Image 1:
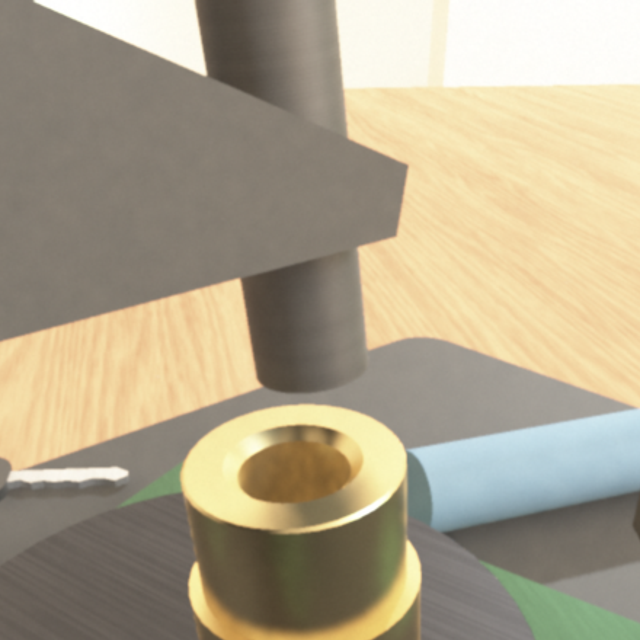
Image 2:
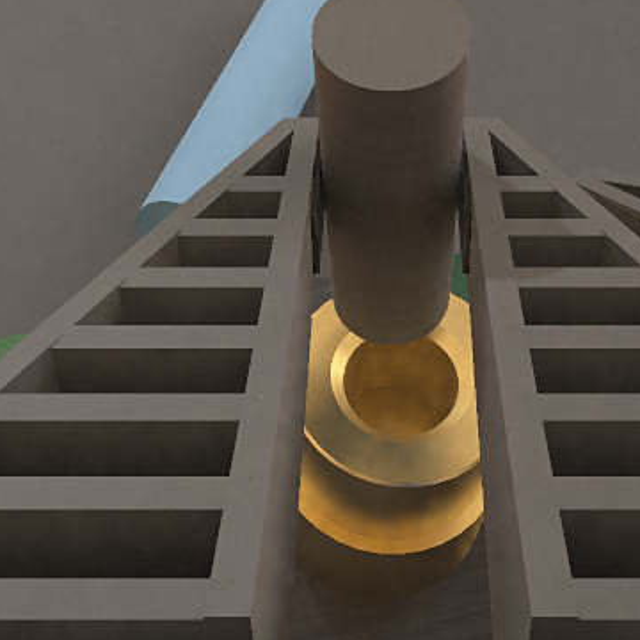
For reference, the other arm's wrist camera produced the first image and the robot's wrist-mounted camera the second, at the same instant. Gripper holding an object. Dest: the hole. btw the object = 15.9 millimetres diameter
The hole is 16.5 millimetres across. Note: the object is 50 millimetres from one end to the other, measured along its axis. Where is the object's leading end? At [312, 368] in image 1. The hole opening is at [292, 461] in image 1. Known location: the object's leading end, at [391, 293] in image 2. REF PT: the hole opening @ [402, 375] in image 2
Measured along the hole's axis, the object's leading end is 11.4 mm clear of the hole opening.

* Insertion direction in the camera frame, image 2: [-0.09, 0.60, 0.80]
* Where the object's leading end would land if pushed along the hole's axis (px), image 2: [384, 334]
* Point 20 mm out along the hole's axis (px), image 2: [417, 303]
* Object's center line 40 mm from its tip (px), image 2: [391, 97]
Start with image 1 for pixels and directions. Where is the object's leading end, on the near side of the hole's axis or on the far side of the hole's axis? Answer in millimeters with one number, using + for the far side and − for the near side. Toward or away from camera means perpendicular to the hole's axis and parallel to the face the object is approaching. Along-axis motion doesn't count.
5.8
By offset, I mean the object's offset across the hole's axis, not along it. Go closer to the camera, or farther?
Closer.
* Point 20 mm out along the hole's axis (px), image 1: [279, 332]
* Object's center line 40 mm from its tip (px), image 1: [271, 50]
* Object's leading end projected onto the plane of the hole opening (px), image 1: [317, 437]
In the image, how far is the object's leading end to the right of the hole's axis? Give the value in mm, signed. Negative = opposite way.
3.9
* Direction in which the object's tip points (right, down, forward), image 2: [0.00, 0.61, 0.79]
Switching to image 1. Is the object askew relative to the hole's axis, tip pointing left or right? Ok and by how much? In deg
Right, 2°
